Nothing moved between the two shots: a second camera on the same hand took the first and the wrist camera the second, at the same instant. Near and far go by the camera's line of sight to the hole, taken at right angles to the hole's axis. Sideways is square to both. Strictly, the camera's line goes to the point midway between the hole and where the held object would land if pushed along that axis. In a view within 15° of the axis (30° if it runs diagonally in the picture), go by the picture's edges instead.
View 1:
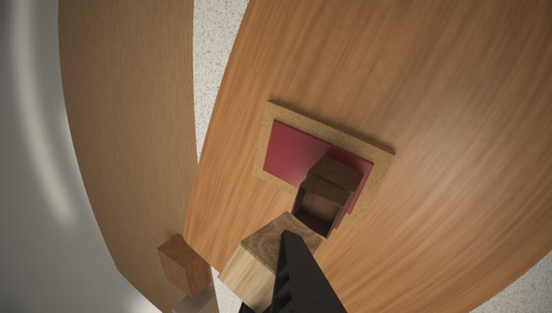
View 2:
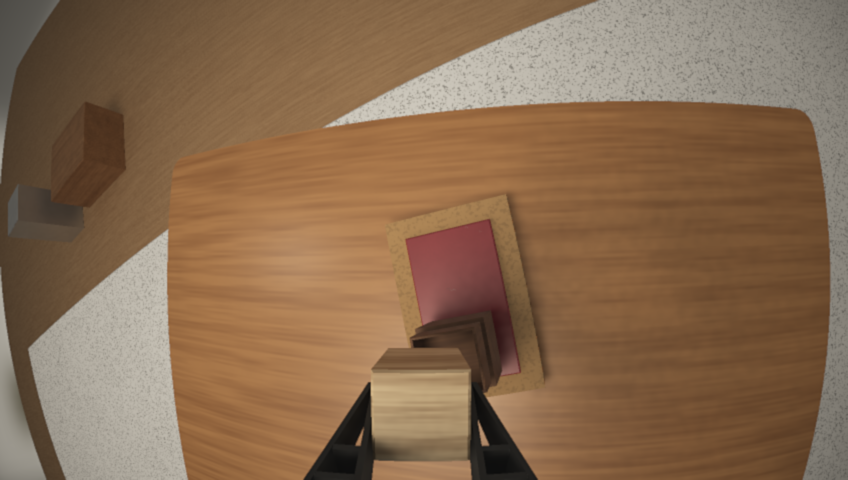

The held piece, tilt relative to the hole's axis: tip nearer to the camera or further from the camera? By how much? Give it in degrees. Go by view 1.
15.5° further
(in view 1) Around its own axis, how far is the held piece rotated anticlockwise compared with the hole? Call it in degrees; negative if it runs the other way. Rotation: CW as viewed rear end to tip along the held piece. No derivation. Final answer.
-10.8
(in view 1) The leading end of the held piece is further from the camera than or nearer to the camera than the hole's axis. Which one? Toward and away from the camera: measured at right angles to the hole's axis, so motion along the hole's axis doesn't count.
Further
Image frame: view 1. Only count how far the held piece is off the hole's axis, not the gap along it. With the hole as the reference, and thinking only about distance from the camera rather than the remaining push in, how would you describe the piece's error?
Further from the camera than the target
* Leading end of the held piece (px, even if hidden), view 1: (293, 240)
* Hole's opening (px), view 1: (313, 213)
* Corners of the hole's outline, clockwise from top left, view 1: (300, 187), (340, 207), (325, 237), (290, 218)
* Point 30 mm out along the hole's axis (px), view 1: (291, 242)
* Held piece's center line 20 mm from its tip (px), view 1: (277, 256)
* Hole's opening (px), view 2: (447, 365)
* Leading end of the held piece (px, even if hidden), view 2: (423, 381)
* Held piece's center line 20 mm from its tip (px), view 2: (422, 394)
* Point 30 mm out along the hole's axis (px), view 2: (428, 384)
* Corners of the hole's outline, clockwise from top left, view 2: (412, 340), (472, 330), (483, 390), (424, 398)
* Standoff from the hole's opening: 25.5 mm
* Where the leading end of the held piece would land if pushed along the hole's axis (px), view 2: (440, 365)
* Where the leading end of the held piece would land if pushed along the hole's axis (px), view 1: (312, 216)
